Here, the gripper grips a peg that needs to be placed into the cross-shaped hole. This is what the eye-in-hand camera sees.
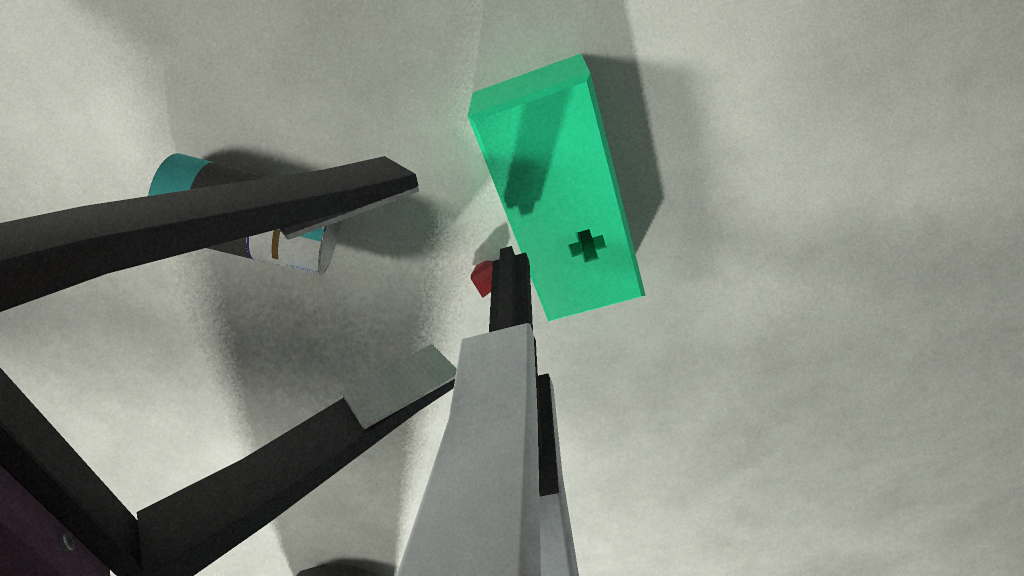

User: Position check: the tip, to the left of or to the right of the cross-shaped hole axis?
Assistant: left

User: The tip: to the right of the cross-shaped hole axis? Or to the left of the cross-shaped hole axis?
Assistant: left

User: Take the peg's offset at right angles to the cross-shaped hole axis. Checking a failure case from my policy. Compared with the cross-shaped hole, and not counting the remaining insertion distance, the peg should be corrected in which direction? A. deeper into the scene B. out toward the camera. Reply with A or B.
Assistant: A

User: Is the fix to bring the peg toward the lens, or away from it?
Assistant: Away from the lens, 6.0 mm.

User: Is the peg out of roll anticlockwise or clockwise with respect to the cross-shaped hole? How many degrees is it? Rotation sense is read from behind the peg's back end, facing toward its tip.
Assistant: 2° clockwise

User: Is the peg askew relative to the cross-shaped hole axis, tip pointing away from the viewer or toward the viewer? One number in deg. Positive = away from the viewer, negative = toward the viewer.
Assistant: 0

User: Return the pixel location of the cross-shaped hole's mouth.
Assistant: [587, 245]

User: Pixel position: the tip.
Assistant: [511, 261]

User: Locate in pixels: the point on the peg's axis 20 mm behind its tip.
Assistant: [511, 294]

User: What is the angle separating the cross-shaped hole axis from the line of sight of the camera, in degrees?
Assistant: 32

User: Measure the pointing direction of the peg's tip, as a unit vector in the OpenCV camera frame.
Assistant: [0.00, -0.58, 0.82]

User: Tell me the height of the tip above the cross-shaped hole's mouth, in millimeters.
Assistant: 14.7

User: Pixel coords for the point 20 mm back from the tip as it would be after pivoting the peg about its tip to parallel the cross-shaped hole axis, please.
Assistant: [511, 294]
